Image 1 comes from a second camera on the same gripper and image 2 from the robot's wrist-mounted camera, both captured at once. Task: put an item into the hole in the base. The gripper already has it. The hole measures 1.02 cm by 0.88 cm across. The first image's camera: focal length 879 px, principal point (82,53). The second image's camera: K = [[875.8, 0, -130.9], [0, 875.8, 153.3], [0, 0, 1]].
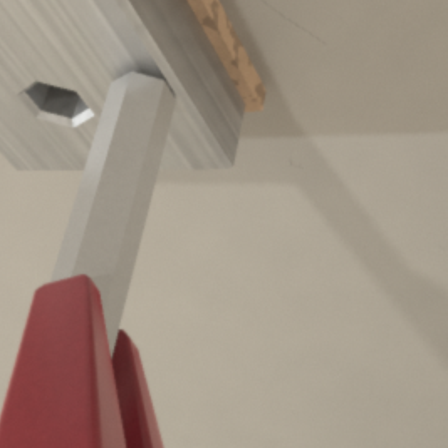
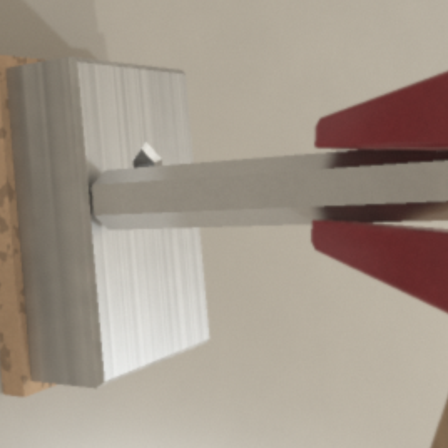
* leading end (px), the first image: (144,88)
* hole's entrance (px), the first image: (55,105)
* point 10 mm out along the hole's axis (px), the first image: (35,161)
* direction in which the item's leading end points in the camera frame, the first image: [0.26, -0.79, 0.56]
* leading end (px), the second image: (103,200)
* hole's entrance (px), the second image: (149,177)
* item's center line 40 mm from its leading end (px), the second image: (389,184)
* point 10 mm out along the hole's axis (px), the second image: (206,173)
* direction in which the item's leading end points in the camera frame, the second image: [-0.72, 0.09, 0.69]
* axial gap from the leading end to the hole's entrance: 0.1 mm
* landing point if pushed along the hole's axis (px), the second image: (102,200)
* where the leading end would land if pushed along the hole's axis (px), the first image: (144,87)
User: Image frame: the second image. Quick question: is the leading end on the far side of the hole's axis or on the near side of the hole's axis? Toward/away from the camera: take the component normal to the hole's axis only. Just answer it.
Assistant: near side
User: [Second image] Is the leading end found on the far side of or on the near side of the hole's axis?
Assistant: near side
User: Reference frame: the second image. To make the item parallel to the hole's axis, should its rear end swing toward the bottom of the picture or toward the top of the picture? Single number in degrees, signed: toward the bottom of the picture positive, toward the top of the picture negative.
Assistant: 0
